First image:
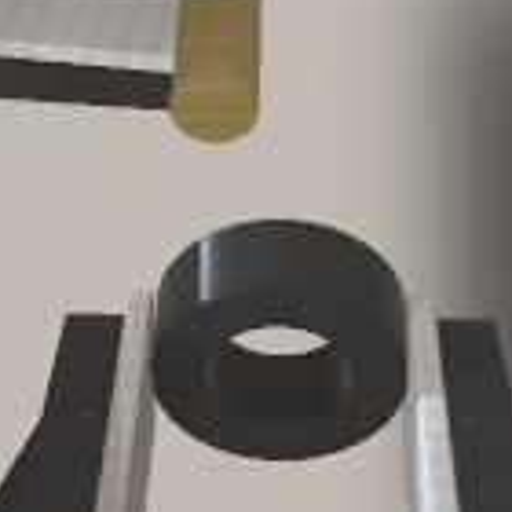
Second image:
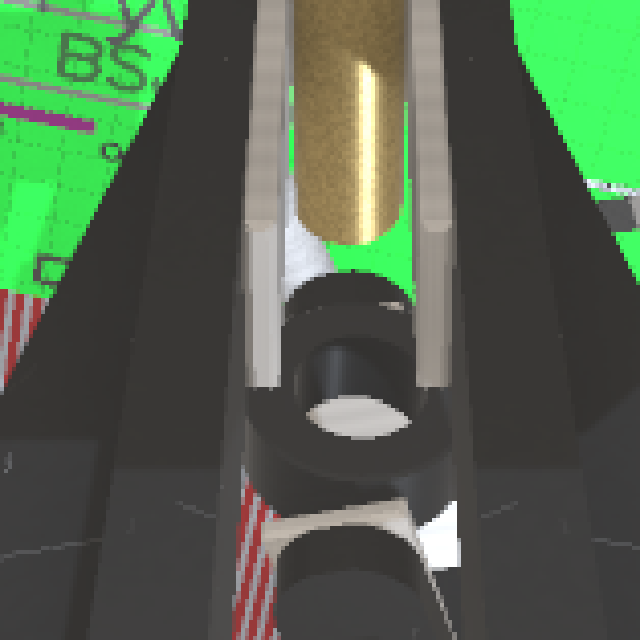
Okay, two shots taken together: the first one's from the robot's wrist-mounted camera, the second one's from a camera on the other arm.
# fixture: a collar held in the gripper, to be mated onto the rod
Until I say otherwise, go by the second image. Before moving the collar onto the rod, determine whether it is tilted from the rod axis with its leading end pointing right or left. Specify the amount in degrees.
right, 3°

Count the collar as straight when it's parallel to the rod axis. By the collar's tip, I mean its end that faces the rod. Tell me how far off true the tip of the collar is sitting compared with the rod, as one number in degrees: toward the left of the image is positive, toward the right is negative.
-3°

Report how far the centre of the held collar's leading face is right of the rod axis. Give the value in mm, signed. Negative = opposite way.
0.8

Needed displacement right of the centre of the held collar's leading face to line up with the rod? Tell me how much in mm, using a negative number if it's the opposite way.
-0.8

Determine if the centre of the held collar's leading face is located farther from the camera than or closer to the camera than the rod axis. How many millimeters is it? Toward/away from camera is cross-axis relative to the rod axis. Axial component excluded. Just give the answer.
farther, 5.2 mm

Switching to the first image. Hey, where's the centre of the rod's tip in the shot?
[214, 108]

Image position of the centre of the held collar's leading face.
[280, 306]

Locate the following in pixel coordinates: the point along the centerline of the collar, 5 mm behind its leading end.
[279, 361]

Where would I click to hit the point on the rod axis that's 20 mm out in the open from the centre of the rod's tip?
[205, 288]

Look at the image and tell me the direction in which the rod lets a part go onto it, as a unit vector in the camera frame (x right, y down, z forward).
[0.03, -0.67, 0.74]

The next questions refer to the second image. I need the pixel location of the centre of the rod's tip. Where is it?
[348, 206]

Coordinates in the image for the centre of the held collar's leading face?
[360, 385]

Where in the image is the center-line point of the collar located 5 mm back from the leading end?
[356, 433]

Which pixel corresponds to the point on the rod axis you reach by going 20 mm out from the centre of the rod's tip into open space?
[348, 418]

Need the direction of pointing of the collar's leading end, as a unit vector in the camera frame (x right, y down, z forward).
[0.04, -0.81, -0.59]

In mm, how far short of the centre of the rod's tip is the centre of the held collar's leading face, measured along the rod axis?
22.6 mm

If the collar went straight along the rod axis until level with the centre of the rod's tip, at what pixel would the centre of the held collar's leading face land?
[360, 150]

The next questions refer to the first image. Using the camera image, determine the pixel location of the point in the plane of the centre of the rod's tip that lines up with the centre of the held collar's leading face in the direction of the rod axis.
[283, 101]

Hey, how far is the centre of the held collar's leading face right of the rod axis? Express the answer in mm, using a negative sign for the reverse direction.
5.2

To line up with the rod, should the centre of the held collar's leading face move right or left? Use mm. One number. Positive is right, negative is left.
-5.2

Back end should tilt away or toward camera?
toward

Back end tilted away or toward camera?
away
